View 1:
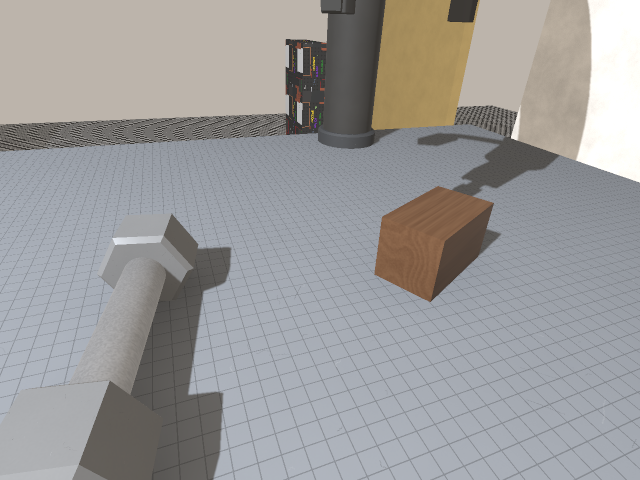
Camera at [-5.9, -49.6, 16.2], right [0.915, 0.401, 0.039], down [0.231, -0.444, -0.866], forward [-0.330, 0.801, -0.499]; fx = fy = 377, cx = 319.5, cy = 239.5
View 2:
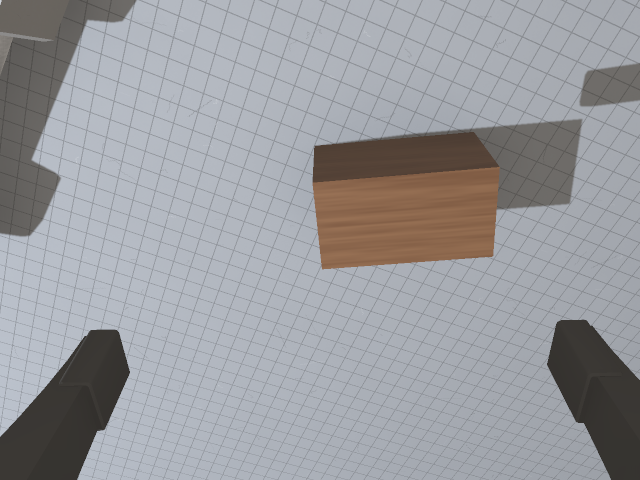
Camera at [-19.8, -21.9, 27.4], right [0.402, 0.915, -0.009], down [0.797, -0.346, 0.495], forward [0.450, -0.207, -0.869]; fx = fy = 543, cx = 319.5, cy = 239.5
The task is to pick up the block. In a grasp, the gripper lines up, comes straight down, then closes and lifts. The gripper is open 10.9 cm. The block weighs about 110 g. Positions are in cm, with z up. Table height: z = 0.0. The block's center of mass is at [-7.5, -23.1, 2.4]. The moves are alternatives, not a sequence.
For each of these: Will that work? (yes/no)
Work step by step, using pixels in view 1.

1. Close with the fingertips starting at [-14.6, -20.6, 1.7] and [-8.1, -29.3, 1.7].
Open fingertips: [355, 214] and [407, 288]
Their height above the table: 1.7 cm
Way in: clear.
The fingers overlap it by 3.2 cm from their tips.
They meet a corner or a slope.
That's too steep for friction to hold.
Answer: no

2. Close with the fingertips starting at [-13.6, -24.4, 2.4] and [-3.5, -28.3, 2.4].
Open fingertips: [352, 226] and [487, 289]
Their height above the table: 2.4 cm
Way in: clear.
The fingers overlap it by 2.4 cm from their tips.
Width at the pads: 4.6 cm
Once gripped, the pads press on it head-on.
Weight: about 110 g
Center of mass: [434, 238], 3.4 cm horizontally from the middle of where it's gripped
The pads can hold that.
Answer: yes

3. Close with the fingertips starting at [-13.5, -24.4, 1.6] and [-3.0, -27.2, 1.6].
Open fingertips: [352, 237] and [492, 293]
Their height above the table: 1.6 cm
Way in: clear.
The fingers overlap it by 3.2 cm from their tips.
Width at the pads: 4.6 cm
Once gripped, the pads press on it head-on.
Weight: about 110 g
Center of mass: [434, 238], 2.8 cm horizontally from the middle of where it's gripped
The pads can hold that.
Answer: yes

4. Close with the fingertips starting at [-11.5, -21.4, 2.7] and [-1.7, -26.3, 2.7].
Open fingertips: [389, 214] and [519, 276]
Their height above the table: 2.7 cm
Way in: clear.
The fingers overlap it by 2.1 cm from their tips.
Width at the pads: 4.8 cm
Once gripped, the pads press on it about 5° from head-on.
Weight: about 110 g
Center of mass: [434, 238], 0.4 cm horizontally from the middle of where it's gripped
The pads can hold that.
Answer: yes

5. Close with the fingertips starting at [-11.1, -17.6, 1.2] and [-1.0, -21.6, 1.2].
Open fingertips: [401, 214] and [522, 263]
Their height above the table: 1.2 cm
Way in: clear.
The fingers overlap it by 3.7 cm from their tips.
Width at the pads: 4.6 cm
Once gripped, the pads press on it head-on.
Weight: about 110 g
Center of mass: [434, 238], 4.0 cm horizontally from the middle of where it's gripped
The pads can hold that.
Answer: yes

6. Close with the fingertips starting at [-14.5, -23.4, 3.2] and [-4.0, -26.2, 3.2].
Open fingertips: [346, 211] and [483, 261]
Their height above the table: 3.2 cm
Way in: clear.
The fingers overlap it by 1.7 cm from their tips.
Width at the pads: 4.8 cm
Once gripped, the pads press on it about 10° from head-on.
Weight: about 110 g
Center of mass: [434, 238], 2.1 cm horizontally from the middle of where it's gripped
The pads can hold that.
Answer: yes

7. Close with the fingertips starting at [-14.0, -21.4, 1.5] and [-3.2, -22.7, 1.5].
Open fingertips: [358, 221] and [491, 259]
Their height above the table: 1.5 cm
Way in: clear.
The fingers overlap it by 3.3 cm from their tips.
Width at the pads: 4.7 cm
Once gripped, the pads press on it head-on.
Weight: about 110 g
Center of mass: [434, 238], 1.0 cm horizontally from the middle of where it's gripped
The pads can hold that.
Answer: yes
